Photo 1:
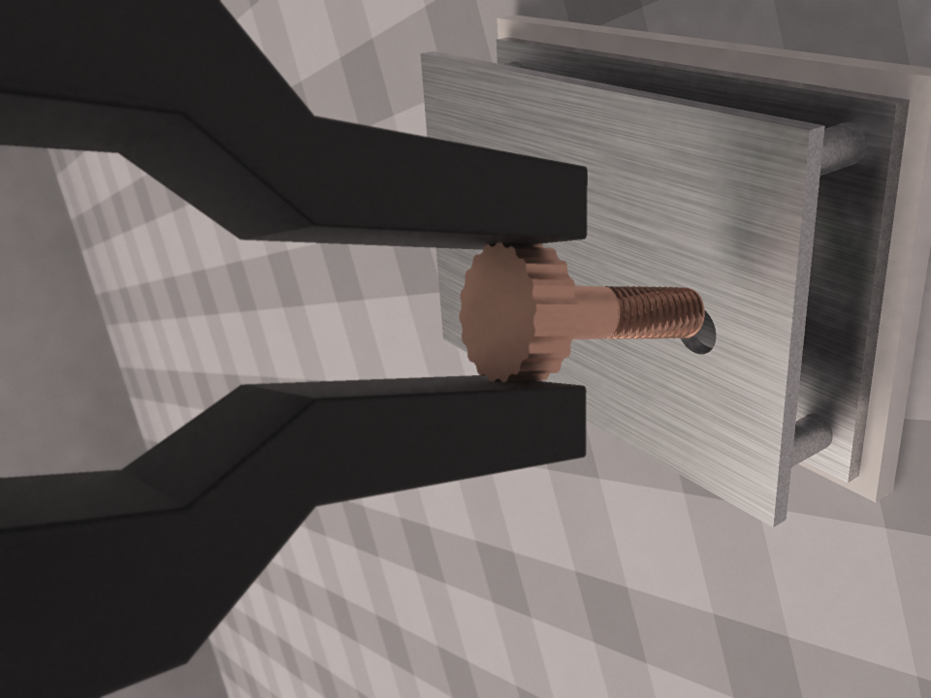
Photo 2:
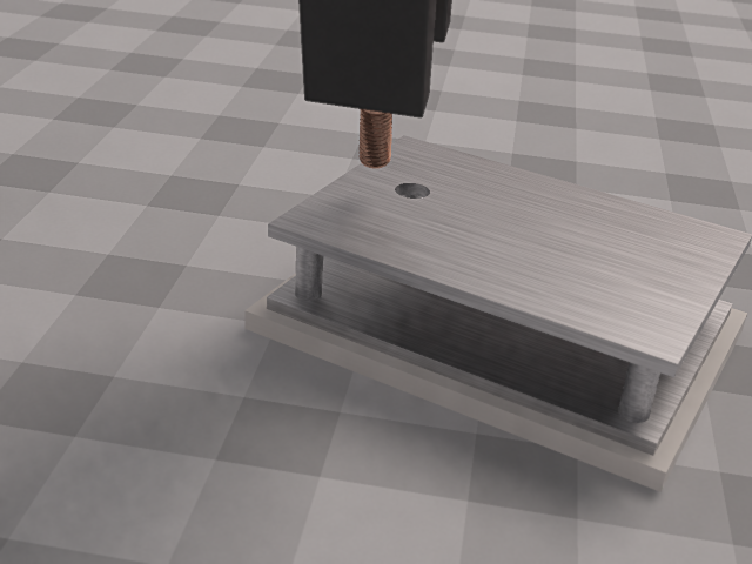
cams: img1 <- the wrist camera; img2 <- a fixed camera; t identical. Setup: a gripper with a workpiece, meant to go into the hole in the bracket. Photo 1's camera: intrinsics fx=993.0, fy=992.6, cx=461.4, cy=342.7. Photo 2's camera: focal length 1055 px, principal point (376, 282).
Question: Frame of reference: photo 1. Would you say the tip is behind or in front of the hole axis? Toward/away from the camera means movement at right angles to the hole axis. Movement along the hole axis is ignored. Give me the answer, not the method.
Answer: In front

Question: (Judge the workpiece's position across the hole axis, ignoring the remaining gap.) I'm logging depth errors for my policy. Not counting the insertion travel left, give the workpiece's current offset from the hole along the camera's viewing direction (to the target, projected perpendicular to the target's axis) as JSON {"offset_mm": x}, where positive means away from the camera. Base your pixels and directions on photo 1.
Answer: {"offset_mm": -7.9}

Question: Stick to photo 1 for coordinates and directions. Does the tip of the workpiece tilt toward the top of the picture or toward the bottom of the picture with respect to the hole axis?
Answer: Down

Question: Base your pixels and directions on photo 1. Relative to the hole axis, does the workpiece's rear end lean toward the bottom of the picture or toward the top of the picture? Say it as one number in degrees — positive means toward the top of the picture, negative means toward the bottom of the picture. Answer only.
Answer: 16
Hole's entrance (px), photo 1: (695, 329)
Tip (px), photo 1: (687, 312)
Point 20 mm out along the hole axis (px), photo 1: (576, 379)
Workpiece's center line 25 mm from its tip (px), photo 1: (509, 312)
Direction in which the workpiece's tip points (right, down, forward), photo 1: [0.85, -0.02, 0.52]
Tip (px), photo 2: (375, 158)
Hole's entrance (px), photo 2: (412, 190)
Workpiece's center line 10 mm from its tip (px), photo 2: (376, 115)
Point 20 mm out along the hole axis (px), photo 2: (422, 91)
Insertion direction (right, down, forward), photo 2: [-0.07, 0.86, 0.51]
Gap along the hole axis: 7.4 mm
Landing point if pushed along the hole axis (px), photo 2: (372, 194)
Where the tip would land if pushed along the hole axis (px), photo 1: (730, 295)
